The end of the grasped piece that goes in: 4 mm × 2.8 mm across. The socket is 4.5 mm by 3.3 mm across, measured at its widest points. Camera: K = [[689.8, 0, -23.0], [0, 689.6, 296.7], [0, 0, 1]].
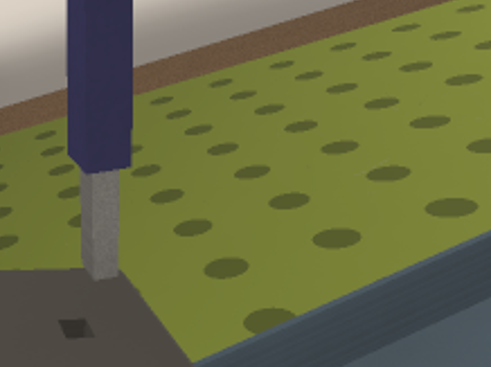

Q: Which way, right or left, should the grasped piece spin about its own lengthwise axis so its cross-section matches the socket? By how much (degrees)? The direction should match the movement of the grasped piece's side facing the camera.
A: Hard to tell from this view: somewhere between 28° left and 1° right. I'd look again from closer, or from another side.
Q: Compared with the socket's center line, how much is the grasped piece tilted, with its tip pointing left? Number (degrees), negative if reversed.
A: -5
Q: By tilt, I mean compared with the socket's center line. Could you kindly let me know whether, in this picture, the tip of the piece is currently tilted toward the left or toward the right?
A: The tip is tilted toward the right.
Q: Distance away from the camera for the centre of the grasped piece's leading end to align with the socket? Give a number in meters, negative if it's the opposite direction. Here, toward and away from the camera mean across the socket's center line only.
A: -0.001
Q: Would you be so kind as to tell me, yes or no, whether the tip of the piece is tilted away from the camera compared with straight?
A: Yes
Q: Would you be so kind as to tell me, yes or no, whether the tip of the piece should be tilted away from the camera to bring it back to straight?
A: No
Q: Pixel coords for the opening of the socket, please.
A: (76,328)
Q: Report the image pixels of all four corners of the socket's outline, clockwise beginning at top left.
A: (57,319), (85,318), (95,337), (66,338)
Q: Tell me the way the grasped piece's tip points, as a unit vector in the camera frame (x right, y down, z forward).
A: [0.10, 0.85, 0.51]
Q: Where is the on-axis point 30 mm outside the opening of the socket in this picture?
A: (99,47)
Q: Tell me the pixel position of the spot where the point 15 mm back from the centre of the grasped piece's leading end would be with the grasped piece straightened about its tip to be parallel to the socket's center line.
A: (113,131)
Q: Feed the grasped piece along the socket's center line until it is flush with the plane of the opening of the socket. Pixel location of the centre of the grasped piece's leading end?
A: (94,328)
